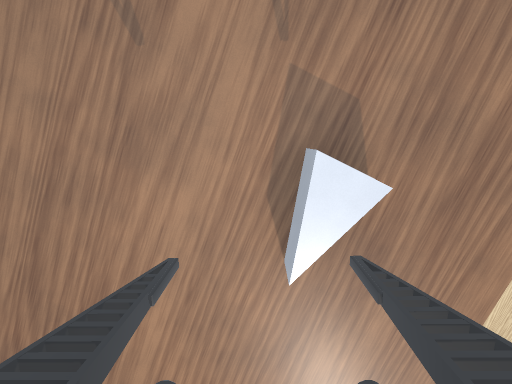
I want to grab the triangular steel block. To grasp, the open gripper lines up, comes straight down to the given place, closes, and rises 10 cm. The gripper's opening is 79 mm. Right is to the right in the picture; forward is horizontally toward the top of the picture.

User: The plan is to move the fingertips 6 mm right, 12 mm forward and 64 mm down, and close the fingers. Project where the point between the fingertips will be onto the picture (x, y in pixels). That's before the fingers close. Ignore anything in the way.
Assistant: (272, 203)

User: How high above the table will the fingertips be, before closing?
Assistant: 10 mm

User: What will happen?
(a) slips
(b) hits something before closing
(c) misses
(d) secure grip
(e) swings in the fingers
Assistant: b

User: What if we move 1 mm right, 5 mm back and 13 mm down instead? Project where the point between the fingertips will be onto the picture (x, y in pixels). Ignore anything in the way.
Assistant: (264, 257)

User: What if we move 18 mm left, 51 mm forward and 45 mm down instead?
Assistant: (233, 147)

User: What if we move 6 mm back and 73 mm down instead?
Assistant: (262, 224)

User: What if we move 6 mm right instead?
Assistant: (276, 261)
